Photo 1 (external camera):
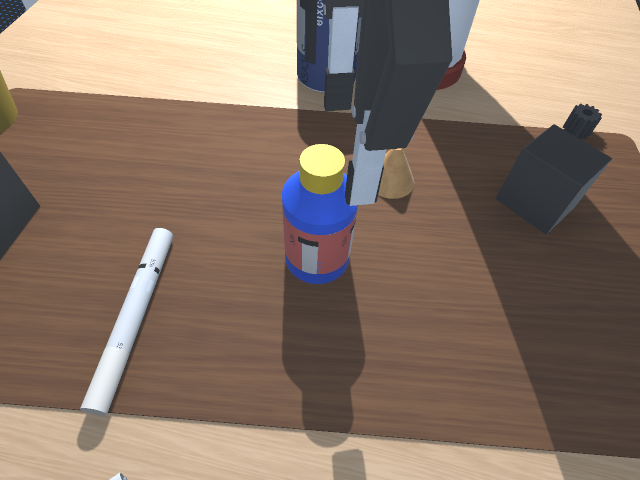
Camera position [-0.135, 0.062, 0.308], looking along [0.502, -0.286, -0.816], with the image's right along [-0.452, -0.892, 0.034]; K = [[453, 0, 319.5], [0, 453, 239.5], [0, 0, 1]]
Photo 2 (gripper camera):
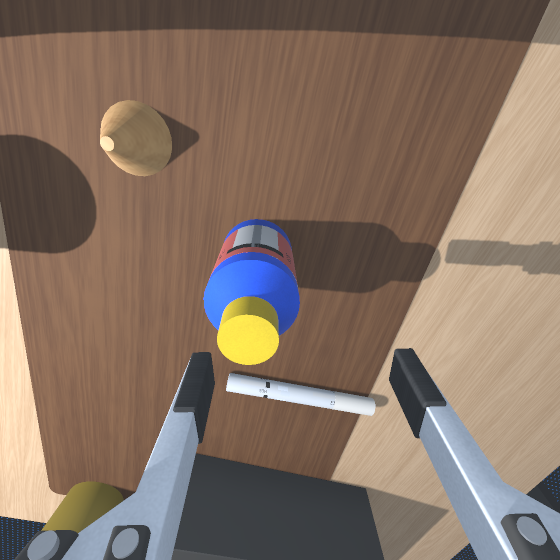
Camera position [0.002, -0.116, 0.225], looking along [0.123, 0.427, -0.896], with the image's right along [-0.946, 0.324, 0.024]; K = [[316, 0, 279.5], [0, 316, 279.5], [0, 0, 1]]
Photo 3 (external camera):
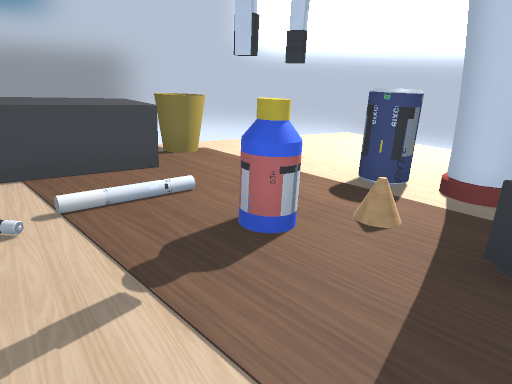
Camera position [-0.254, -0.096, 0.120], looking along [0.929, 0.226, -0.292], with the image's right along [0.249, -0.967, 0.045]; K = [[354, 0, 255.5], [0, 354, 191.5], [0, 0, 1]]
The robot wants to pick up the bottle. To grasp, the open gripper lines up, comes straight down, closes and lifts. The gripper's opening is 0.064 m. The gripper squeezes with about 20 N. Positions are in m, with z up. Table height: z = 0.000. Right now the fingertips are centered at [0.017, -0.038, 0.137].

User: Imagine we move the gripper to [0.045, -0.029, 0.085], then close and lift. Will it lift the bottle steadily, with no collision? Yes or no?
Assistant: Yes
